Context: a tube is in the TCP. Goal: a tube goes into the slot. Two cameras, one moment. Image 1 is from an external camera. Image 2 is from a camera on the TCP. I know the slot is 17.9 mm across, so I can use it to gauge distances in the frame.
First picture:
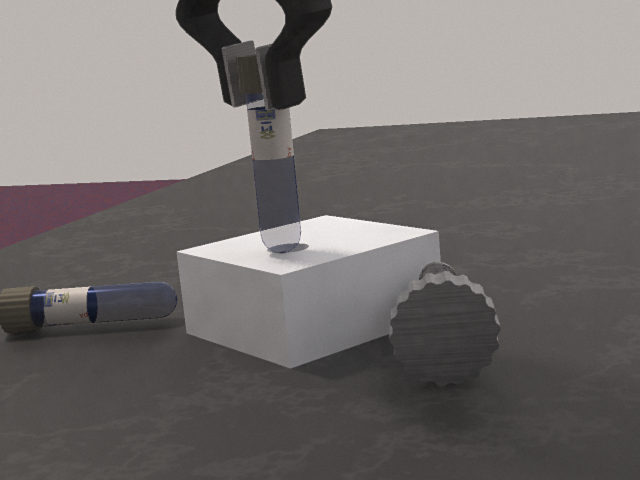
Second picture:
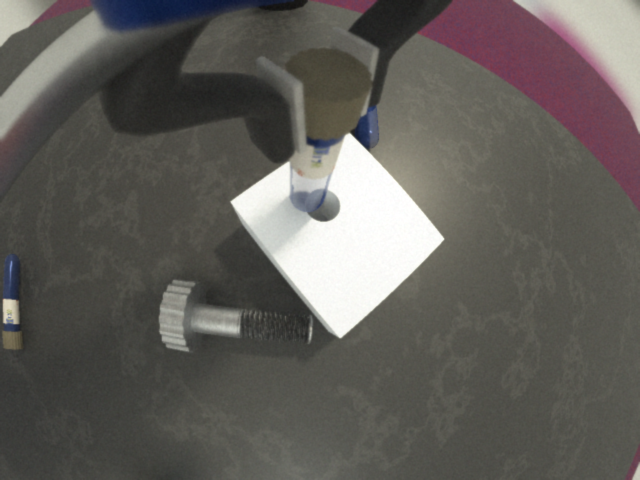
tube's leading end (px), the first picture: (282, 252)
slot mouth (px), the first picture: (288, 248)
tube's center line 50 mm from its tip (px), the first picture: (270, 131)
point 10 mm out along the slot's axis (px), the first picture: (285, 224)
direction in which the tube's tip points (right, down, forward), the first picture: [0.09, 0.97, 0.21]
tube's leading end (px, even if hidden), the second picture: (306, 200)
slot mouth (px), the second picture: (322, 204)
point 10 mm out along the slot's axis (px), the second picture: (325, 196)
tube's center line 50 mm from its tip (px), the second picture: (316, 142)
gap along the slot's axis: 0.2 mm
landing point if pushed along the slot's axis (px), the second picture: (306, 201)
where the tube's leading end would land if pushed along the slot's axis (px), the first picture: (282, 252)
